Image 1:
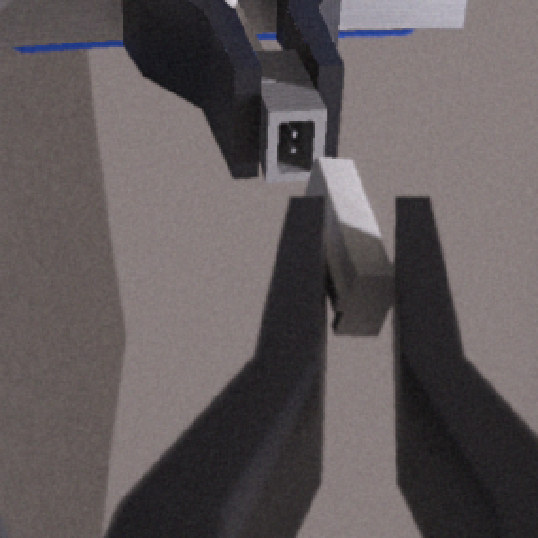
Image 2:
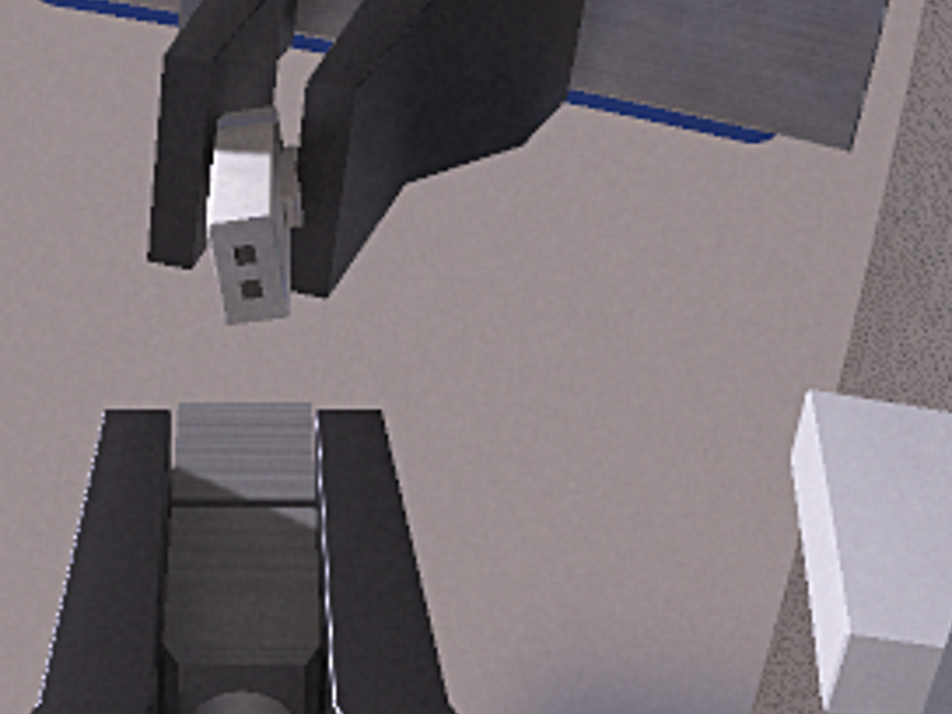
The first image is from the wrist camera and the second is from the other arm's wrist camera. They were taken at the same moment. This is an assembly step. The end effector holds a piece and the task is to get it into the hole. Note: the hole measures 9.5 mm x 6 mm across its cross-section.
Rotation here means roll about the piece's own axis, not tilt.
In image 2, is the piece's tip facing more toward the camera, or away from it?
toward

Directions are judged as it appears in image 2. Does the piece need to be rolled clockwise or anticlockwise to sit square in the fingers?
clockwise

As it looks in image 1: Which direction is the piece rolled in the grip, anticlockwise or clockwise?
clockwise
